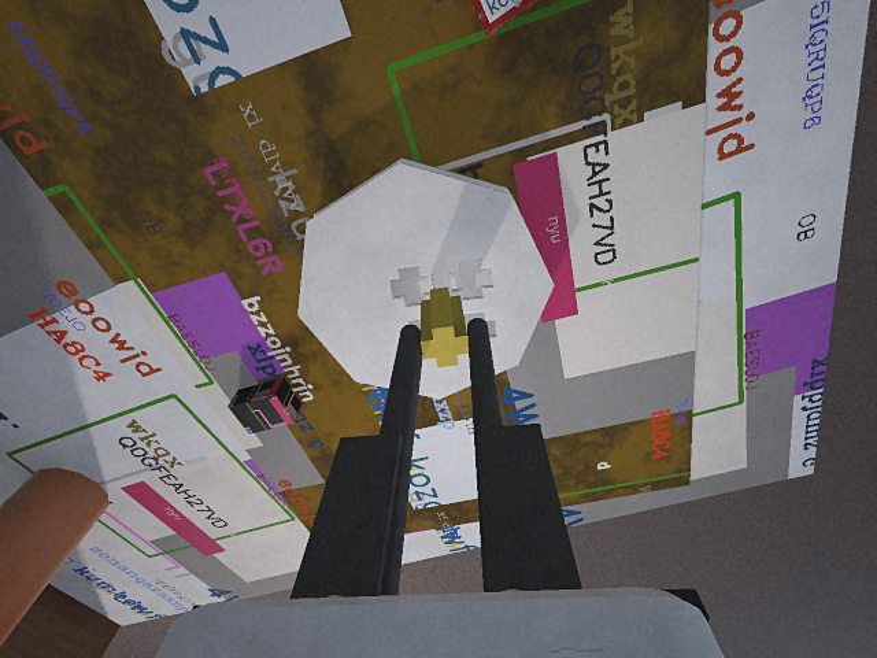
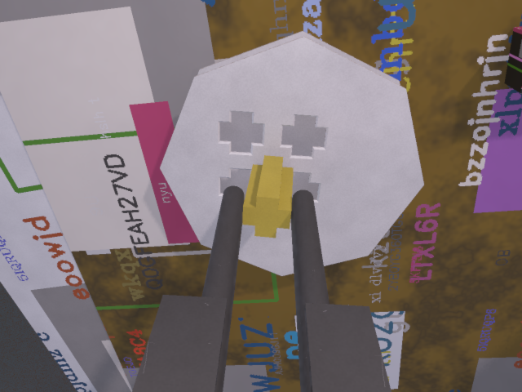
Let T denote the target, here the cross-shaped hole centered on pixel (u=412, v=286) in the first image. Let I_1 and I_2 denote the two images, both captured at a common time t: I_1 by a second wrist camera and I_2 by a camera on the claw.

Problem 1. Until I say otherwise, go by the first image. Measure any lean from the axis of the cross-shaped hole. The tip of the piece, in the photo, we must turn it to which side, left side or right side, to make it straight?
right
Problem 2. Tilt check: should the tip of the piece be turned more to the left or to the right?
right
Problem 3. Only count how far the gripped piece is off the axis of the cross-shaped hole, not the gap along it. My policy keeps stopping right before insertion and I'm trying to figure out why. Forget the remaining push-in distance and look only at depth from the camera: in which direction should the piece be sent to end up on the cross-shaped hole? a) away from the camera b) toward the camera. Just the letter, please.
b
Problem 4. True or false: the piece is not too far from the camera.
False
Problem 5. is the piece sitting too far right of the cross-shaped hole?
yes
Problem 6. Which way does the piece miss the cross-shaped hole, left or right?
right
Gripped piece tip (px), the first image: (441, 305)
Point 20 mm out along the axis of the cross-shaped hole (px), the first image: (409, 303)
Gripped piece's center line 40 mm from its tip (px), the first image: (445, 345)
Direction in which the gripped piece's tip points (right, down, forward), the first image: [-0.03, -0.51, 0.86]
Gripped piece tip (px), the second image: (272, 174)
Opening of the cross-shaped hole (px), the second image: (297, 191)
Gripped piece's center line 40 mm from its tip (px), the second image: (266, 215)
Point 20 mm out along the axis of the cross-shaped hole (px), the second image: (298, 211)
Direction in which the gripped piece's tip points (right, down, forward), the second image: [0.09, -0.52, 0.85]
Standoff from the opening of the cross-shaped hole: 3.7 mm
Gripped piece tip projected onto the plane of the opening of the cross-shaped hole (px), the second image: (272, 171)
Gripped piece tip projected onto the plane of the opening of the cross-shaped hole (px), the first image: (441, 302)
